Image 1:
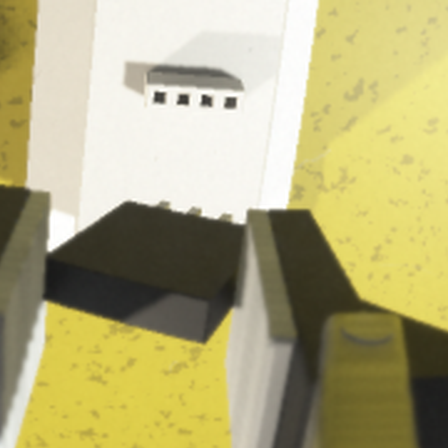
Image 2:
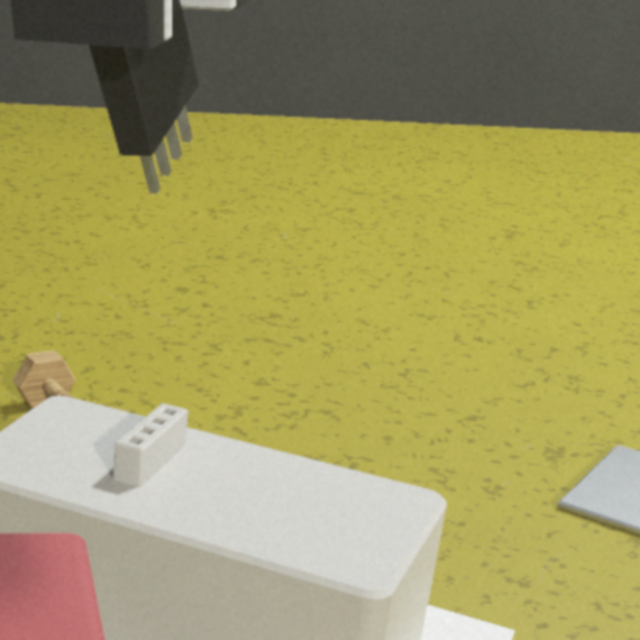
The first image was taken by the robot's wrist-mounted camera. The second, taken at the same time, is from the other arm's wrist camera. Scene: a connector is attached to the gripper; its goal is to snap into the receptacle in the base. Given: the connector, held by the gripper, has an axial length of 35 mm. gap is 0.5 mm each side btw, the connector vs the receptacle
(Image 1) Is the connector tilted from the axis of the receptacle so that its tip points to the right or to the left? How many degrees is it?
right, 20°
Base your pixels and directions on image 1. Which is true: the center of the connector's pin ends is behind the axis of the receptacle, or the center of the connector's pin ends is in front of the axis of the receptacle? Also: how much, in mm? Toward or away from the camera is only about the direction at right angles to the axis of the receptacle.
behind, 0.6 mm
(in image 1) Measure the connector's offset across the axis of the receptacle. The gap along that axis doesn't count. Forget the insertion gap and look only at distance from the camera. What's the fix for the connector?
Move it toward the camera.
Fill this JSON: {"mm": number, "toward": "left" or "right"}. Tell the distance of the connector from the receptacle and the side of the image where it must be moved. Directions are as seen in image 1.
{"mm": 1.2, "toward": "right"}
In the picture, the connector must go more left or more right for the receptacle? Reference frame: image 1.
More right
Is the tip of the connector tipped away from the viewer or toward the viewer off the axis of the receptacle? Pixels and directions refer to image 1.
away
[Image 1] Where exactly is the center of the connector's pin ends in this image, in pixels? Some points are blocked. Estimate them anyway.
[212, 215]
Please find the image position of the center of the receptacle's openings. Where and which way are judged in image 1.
[195, 100]
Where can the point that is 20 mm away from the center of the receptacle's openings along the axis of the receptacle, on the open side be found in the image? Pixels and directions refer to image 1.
[202, 135]
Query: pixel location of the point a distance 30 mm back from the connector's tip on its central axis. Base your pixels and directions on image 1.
[138, 285]
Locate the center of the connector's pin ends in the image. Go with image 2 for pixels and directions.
[171, 164]
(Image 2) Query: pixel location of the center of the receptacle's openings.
[152, 425]
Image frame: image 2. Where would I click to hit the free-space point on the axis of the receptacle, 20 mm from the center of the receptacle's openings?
[158, 329]
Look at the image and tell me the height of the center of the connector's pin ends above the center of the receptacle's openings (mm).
51.7 mm
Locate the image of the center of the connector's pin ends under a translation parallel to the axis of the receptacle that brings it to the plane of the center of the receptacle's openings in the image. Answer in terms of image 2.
[154, 428]
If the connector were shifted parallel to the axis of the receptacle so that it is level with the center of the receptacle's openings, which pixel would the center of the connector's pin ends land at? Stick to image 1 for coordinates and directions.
[190, 104]
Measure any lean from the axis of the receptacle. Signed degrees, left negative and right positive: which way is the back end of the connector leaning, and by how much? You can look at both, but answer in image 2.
-15°
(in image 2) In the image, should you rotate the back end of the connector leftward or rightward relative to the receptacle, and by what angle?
Rightward, 15°
